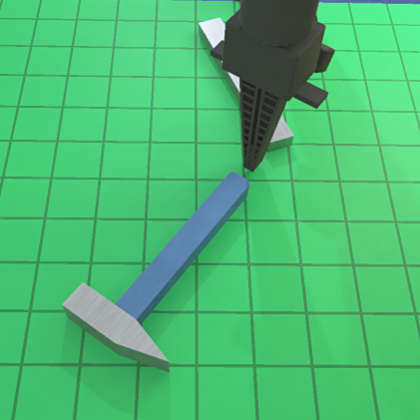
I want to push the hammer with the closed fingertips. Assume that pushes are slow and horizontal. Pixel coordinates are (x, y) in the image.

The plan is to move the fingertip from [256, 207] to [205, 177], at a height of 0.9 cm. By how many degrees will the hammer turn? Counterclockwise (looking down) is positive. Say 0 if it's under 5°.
17
